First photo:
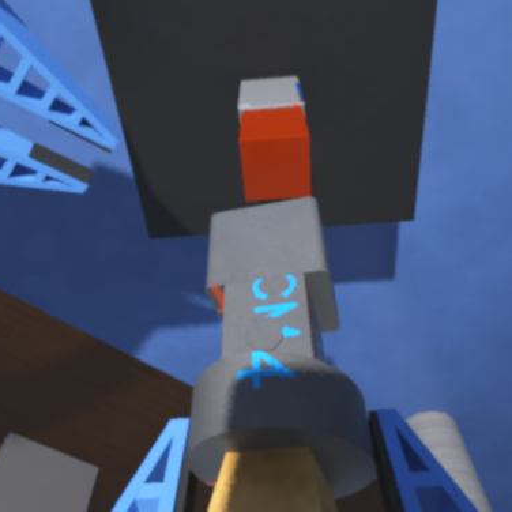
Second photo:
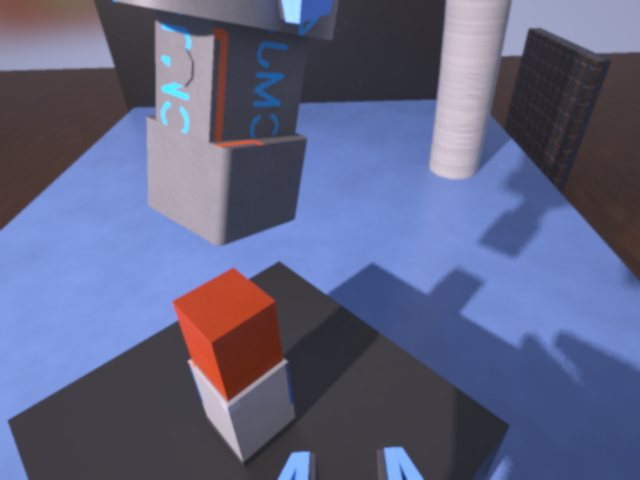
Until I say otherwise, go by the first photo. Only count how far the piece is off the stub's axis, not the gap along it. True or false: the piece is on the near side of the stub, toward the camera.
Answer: False

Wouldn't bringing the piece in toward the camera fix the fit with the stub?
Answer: Yes

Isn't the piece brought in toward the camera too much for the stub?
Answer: No

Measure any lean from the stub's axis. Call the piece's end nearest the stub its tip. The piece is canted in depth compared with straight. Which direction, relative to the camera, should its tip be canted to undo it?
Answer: Away from the camera

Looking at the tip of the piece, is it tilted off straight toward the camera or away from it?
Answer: Toward

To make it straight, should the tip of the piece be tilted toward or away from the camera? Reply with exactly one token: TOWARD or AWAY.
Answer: AWAY

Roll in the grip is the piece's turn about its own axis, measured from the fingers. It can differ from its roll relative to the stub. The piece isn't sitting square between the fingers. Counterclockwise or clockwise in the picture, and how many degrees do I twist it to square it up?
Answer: Clockwise, 9.1°

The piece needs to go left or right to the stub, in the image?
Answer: Right

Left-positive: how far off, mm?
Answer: 2.4 mm

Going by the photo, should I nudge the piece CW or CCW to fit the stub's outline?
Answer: Nudge it 9.0° CW.

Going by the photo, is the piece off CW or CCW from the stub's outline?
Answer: It's off 9.0° CCW.

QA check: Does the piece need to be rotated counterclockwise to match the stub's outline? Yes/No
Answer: No
